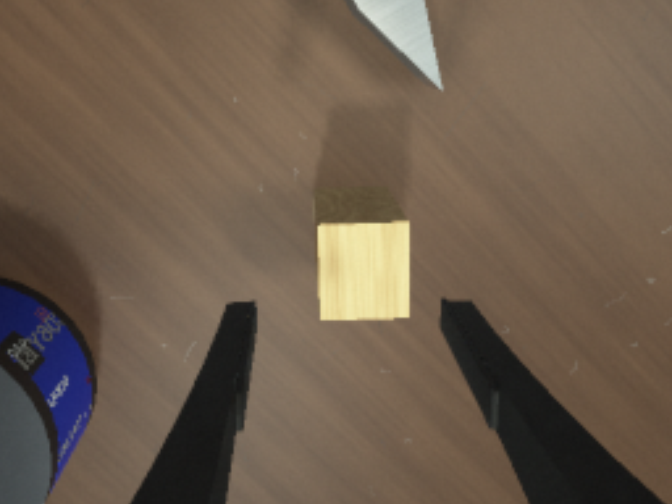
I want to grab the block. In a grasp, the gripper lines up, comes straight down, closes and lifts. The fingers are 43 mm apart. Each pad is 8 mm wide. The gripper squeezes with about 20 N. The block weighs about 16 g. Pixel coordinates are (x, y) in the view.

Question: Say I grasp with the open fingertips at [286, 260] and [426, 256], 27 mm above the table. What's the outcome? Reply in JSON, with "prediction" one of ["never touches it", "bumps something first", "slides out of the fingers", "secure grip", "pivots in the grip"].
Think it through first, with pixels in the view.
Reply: Way in: clear.
The fingers overlap it by 8 mm from their tips.
Width at the pads: 25 mm
Once gripped, the pads press on it head-on.
Weight: about 16 g
Center of mass: [356, 246], 1 mm horizontally from the middle of where it's gripped
The pads can hold that.
Answer: {"prediction": "secure grip"}
